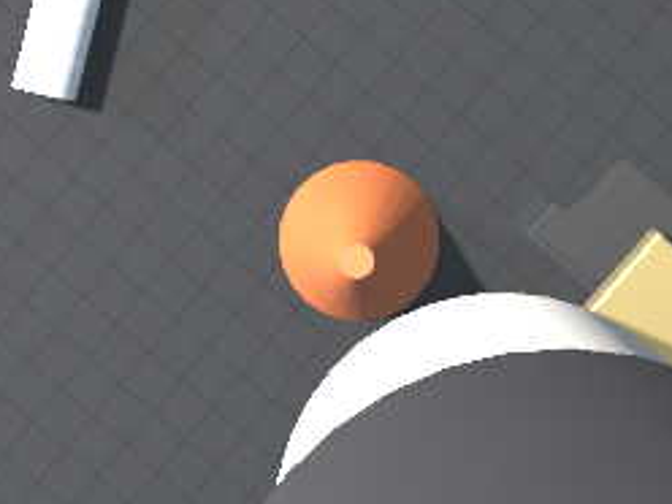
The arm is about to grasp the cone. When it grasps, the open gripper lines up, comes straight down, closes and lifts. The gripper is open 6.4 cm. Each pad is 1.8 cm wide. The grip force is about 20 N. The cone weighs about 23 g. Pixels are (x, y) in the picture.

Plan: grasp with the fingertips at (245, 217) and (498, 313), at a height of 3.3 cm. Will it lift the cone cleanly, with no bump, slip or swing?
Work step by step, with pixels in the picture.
Way in: clear.
The fingers overlap it by 1.2 cm from their tips.
Width at the pads: 1.6 cm
Once gripped, the pads press on it about 20° from head-on.
Weight: about 23 g
Center of mass: (358, 246), 0.0 cm horizontally from the middle of where it's gripped
The pads can hold that.
Answer: Yes
